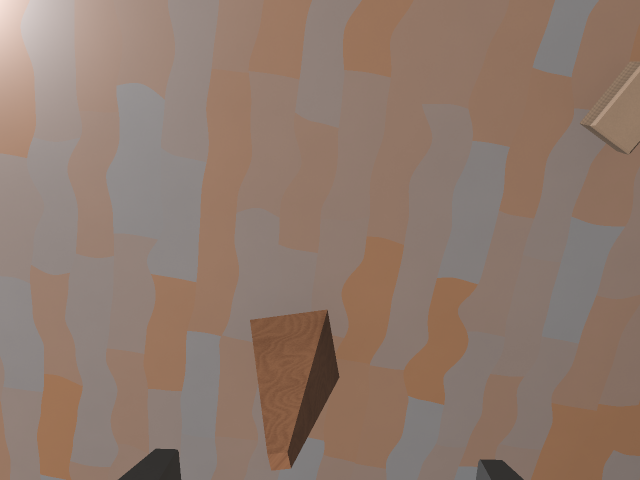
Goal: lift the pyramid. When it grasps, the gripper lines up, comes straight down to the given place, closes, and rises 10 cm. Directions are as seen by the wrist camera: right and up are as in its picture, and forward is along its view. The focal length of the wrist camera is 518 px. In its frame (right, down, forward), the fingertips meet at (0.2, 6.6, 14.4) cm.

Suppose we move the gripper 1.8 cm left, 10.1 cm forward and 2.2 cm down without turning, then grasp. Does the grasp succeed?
Yes

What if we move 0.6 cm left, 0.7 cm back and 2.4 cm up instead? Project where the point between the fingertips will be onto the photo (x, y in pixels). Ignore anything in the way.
(304, 398)

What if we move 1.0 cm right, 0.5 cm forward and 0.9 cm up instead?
(361, 438)

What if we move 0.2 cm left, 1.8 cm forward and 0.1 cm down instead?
(318, 456)

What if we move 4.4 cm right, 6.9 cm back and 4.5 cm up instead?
(639, 386)
